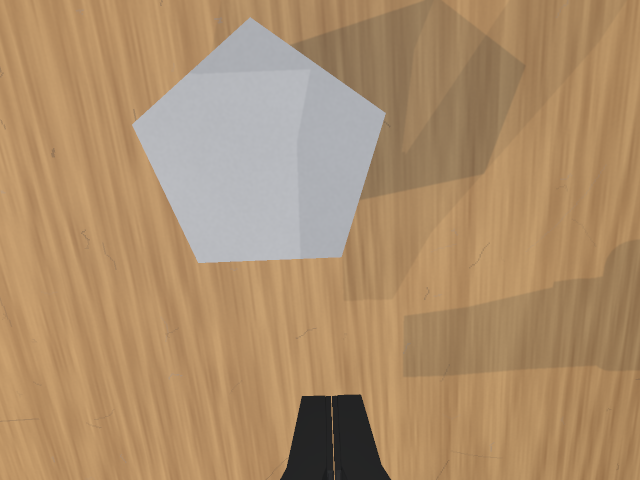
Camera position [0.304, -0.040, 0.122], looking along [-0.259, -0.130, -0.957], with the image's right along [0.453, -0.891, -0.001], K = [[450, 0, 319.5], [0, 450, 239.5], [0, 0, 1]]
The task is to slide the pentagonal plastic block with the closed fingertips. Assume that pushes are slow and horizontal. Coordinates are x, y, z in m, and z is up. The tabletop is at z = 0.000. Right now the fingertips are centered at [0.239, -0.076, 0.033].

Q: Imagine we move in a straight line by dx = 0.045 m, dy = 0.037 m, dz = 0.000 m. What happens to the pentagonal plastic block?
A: It slides along with almost no turn.

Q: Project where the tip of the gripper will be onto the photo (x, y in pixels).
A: [272, 195]

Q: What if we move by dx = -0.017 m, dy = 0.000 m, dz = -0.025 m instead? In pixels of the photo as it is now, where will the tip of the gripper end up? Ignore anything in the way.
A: [304, 415]

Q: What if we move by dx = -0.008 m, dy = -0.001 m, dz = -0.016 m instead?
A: [319, 413]

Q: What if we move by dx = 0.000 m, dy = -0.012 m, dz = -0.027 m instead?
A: [366, 383]

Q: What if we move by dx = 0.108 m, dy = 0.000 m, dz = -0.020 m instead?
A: [557, 2]

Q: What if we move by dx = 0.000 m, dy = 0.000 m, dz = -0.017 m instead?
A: [331, 387]

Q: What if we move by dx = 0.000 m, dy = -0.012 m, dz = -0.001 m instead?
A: [377, 448]
